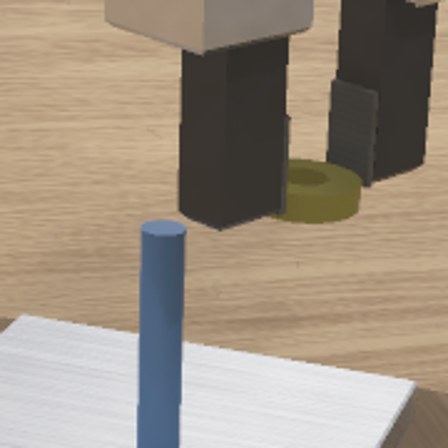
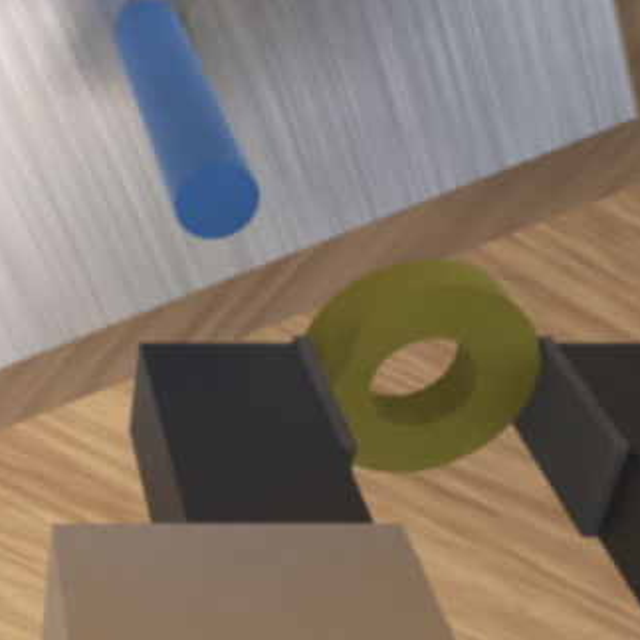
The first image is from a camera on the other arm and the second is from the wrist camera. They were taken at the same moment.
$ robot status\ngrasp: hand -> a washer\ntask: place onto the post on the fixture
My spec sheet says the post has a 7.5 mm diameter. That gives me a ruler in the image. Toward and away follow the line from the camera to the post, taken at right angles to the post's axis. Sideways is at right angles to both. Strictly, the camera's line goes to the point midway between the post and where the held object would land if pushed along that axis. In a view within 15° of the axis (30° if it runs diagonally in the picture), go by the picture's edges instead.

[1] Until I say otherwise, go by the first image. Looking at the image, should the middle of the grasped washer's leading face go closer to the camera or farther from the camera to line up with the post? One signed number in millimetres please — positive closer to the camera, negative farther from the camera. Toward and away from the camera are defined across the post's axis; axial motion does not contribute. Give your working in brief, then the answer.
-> The first image: leading end at (298,204), post at (163,227)
The second image: leading end at (405,353), post at (217,202)
Let g be the gap along the axis, d the offset away from the first image's camera, and s the offset to the right in the first image
s ≈ 22.3 mm
In the first image it looks 4.8 mm out along the axis: 0.94 g + 0.35 d - 0.01 s = 4.8
In the second image it looks 10.3 mm across the axis (right is positive): 0.96 d + 0.29 s = 10.3
Solving: g = 3.9 mm, d = 4.0 mm
Answer: +4.0

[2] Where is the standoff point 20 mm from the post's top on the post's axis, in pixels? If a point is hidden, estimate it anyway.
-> (166,110)

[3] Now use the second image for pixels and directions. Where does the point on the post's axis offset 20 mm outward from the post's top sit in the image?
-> (266,322)

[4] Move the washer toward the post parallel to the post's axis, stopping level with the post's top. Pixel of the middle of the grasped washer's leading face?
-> (392,330)

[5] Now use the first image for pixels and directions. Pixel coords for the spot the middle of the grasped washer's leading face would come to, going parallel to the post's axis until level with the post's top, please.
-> (297,226)
